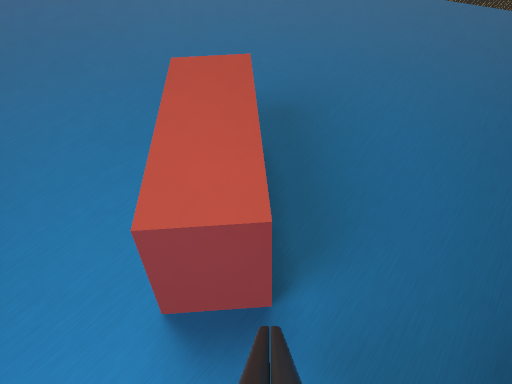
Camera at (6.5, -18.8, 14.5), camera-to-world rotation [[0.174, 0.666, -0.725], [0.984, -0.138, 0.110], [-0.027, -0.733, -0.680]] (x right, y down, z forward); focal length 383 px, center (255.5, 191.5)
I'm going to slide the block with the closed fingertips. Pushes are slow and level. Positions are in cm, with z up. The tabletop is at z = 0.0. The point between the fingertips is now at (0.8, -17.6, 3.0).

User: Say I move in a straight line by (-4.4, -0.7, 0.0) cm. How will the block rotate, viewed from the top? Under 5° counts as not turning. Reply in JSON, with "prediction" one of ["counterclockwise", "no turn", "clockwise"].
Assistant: {"prediction": "no turn"}

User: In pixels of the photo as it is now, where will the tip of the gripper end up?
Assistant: (230, 233)

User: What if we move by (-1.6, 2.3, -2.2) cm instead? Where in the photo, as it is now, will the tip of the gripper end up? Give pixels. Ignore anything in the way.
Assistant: (320, 311)
